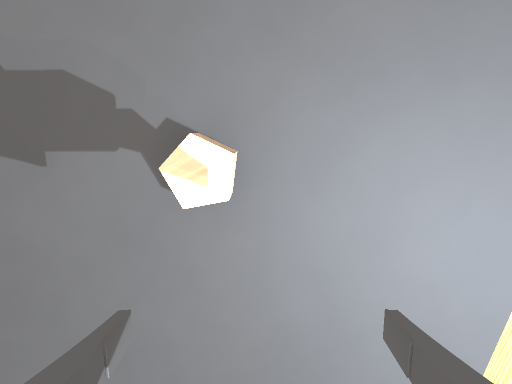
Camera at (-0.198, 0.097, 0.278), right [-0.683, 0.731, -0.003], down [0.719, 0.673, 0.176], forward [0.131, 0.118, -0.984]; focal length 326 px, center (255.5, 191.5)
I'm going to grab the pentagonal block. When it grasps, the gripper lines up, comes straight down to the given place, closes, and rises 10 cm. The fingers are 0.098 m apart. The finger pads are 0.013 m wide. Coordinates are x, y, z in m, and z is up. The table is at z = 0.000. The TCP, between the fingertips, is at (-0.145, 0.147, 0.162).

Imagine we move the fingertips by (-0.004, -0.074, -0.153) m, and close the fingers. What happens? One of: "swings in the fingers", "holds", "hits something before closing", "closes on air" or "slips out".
holds

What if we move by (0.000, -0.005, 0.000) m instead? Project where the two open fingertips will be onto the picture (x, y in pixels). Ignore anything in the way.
(121, 315) and (374, 315)

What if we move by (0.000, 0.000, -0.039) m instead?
(160, 279) and (354, 279)
